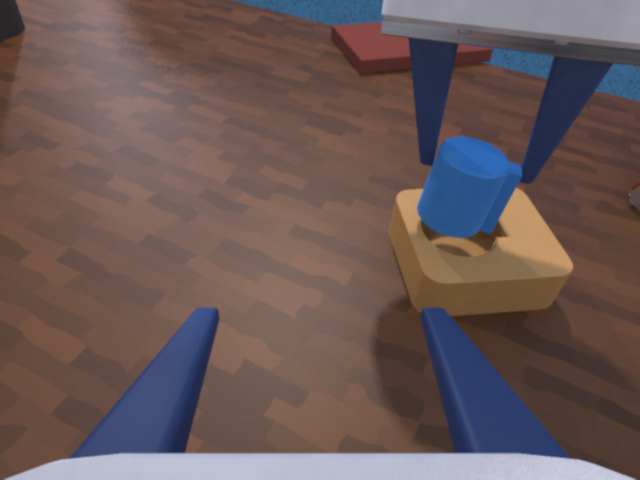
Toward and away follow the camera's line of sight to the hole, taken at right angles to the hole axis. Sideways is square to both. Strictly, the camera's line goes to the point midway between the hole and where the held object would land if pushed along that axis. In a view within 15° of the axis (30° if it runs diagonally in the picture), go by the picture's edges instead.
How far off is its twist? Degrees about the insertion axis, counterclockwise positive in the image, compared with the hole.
-26

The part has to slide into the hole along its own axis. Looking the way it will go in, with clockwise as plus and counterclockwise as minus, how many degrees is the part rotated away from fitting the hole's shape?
+26°

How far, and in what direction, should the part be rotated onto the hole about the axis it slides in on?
26 degrees counterclockwise

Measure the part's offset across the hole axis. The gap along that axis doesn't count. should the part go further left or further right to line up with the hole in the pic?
further right

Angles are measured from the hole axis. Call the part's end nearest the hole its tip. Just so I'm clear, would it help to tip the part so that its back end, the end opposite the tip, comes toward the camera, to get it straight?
Yes

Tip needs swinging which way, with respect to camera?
Away from the camera.

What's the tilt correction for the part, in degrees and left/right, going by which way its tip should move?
5° right

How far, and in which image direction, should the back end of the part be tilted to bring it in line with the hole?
5° to the left

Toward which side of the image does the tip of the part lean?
Left
